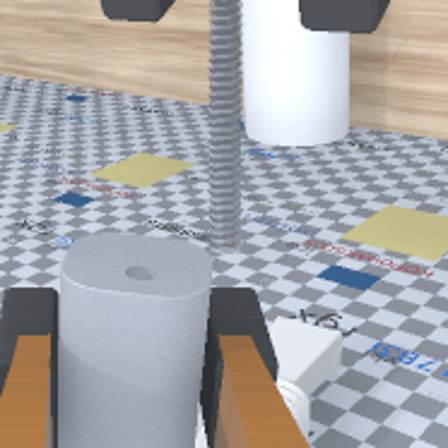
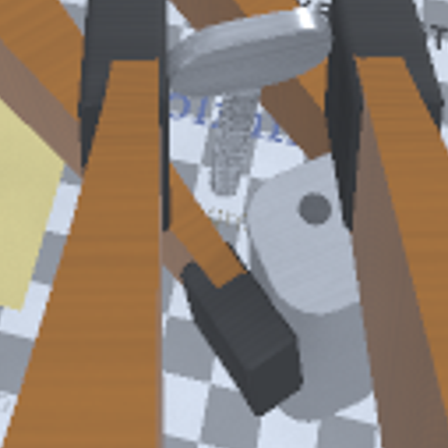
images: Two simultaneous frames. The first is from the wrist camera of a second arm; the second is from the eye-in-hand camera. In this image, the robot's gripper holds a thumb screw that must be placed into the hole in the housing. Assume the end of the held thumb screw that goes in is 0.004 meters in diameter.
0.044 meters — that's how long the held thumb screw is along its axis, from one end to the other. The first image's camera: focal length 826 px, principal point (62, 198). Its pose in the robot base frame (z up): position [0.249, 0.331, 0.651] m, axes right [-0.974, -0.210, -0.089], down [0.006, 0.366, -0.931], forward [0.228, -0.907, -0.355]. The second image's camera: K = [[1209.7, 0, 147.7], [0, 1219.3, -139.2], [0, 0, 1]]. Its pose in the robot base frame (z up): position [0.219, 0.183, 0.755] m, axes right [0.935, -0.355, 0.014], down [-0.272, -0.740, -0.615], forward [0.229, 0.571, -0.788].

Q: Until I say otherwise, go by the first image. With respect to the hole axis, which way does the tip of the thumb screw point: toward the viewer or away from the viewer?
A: toward
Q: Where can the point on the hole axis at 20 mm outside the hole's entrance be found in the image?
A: (151, 130)
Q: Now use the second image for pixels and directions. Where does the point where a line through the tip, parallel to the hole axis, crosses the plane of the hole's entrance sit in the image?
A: (225, 203)
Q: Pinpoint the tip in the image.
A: (223, 183)
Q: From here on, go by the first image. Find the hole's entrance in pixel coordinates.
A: (141, 272)
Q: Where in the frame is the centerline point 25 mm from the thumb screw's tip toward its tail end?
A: (225, 44)
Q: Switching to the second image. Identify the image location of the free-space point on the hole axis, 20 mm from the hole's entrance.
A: (319, 151)
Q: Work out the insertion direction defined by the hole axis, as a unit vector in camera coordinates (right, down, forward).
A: [0.09, 0.57, 0.82]
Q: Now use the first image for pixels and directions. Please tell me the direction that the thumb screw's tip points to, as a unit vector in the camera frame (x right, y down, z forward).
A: [0.06, 0.95, 0.30]
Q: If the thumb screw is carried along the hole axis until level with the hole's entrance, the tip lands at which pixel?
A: (219, 300)
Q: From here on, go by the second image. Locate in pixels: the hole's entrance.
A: (314, 209)
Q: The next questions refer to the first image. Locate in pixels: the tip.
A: (225, 248)
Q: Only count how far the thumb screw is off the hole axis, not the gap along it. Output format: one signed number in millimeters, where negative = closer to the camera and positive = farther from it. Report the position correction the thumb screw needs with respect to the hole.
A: 5.7
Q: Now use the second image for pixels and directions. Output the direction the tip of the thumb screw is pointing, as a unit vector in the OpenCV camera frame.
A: [-0.02, 0.56, 0.83]
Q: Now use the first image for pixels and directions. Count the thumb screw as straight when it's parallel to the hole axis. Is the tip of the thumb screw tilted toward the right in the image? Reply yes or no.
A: yes
